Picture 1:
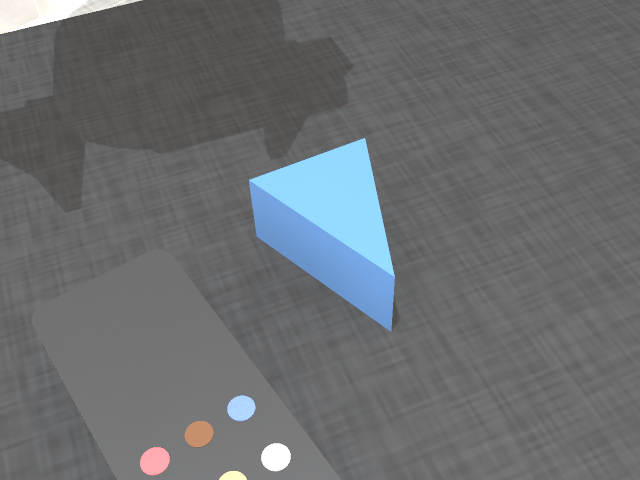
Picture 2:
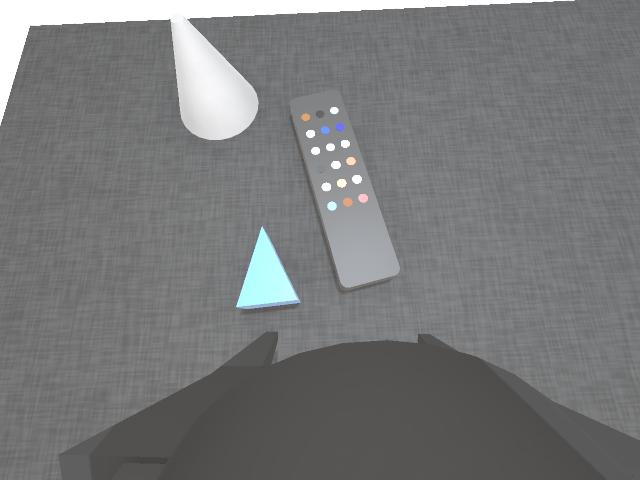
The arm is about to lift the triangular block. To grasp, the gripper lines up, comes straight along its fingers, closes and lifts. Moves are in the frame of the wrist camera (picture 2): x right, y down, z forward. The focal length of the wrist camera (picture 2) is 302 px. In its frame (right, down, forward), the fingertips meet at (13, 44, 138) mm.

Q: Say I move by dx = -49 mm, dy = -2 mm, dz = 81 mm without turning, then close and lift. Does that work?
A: Yes.

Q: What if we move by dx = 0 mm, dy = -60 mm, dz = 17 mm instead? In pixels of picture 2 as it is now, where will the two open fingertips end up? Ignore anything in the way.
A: (282, 210) and (406, 210)

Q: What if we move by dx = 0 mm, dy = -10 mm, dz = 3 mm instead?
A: (278, 311) and (415, 313)

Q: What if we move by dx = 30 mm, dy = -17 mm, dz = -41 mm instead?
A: (351, 323) and (553, 326)

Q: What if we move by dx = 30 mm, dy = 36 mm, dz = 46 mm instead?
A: (337, 369) and (442, 371)
